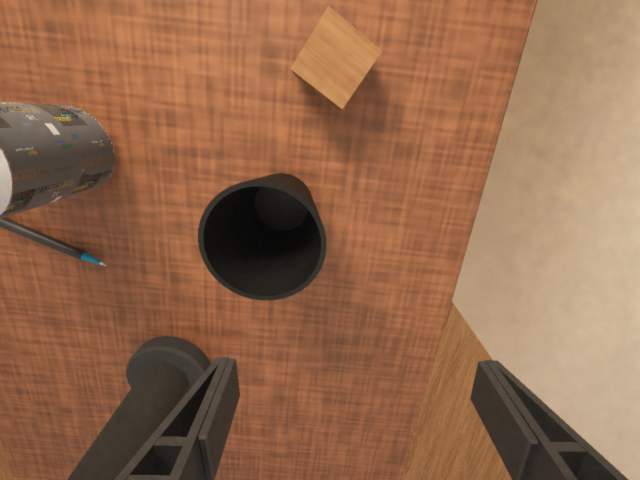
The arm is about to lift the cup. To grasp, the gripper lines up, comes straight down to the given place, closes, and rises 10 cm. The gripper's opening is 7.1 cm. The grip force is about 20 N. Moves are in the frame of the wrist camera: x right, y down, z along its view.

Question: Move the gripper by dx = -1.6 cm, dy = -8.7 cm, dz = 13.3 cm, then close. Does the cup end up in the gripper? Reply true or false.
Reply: false

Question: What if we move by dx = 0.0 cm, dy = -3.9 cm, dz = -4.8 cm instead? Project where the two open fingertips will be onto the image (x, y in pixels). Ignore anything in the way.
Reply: [159, 258] and [624, 261]

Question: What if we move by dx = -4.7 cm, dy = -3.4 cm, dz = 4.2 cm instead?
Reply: [153, 257] and [317, 258]
